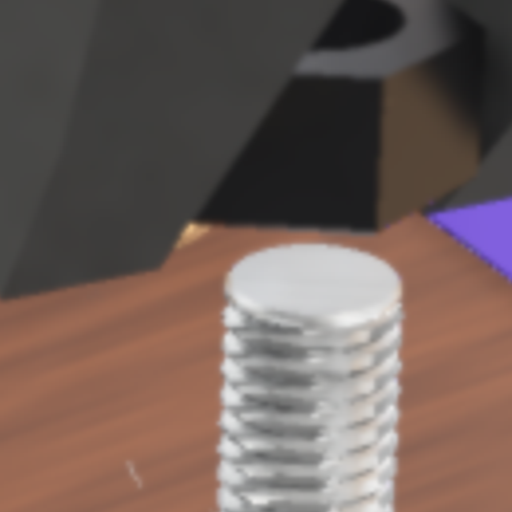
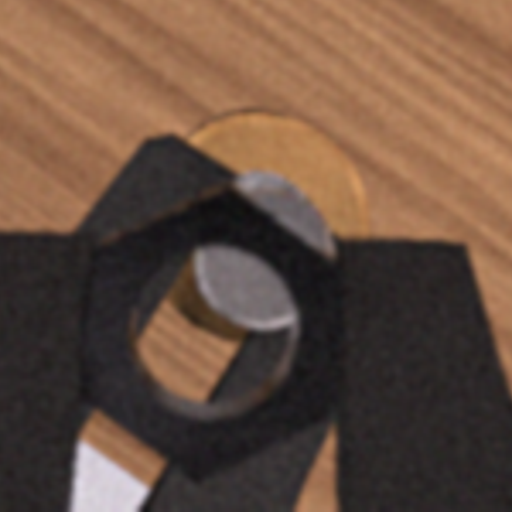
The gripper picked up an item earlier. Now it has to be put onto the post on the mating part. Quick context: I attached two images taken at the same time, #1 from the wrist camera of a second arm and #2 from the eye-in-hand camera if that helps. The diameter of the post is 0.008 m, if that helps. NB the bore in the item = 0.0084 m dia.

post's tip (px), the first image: (314, 278)
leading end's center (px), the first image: (297, 171)
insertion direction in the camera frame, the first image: [-0.07, 0.92, 0.38]
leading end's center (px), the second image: (214, 320)
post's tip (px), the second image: (265, 257)
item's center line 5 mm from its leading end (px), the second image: (214, 329)
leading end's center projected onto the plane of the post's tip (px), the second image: (214, 310)
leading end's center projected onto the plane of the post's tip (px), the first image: (292, 317)
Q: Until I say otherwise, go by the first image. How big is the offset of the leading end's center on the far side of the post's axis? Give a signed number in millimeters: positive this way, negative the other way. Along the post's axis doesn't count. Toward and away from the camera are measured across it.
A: -3.9
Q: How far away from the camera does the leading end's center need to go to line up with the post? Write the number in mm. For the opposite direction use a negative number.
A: 3.9
